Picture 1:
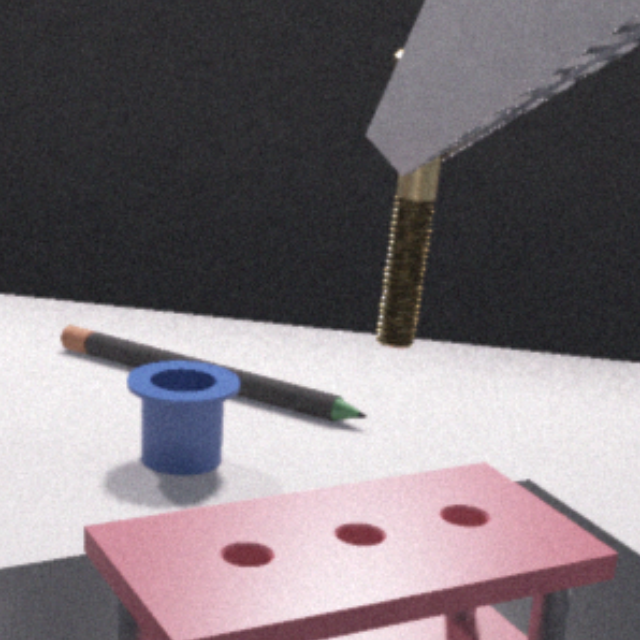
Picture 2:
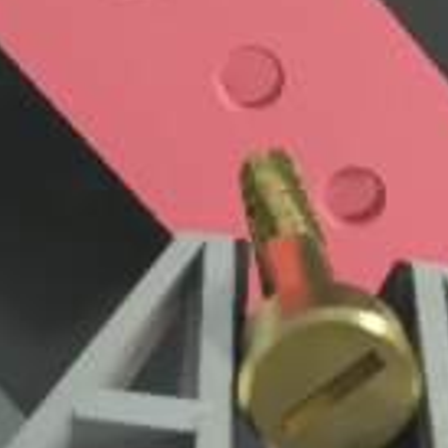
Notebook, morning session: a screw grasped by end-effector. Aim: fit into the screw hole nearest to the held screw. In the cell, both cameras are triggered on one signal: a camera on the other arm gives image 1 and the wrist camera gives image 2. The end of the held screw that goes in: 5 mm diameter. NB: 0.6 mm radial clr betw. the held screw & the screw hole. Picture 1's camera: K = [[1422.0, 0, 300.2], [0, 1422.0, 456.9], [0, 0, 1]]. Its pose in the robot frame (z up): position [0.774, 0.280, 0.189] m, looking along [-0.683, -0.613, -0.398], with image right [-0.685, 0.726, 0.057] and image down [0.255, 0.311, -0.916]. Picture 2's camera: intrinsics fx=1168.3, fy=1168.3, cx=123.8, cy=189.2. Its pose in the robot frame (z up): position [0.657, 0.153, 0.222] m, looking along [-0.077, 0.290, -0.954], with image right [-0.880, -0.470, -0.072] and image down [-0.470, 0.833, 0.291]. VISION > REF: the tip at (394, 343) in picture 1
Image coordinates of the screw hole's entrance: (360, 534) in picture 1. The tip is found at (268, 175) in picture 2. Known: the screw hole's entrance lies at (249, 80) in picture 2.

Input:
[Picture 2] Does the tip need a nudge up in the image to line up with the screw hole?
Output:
yes

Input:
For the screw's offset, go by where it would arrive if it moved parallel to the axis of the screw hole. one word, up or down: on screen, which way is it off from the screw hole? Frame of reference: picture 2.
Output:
down

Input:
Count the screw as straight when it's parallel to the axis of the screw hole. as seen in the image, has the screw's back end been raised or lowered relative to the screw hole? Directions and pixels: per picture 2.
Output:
it's been lowered.
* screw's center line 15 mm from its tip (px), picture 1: (411, 225)
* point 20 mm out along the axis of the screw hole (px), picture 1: (371, 394)
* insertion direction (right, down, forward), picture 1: [-0.06, 0.92, 0.40]
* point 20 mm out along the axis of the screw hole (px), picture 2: (256, 127)
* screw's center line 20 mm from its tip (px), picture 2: (297, 275)
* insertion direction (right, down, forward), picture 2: [0.07, -0.29, 0.95]
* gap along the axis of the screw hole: 27 mm
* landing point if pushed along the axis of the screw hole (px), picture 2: (256, 102)
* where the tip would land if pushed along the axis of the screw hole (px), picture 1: (378, 534)

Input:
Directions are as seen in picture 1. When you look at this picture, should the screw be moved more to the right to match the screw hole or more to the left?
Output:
left

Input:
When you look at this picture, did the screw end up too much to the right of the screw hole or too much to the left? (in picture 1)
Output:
right
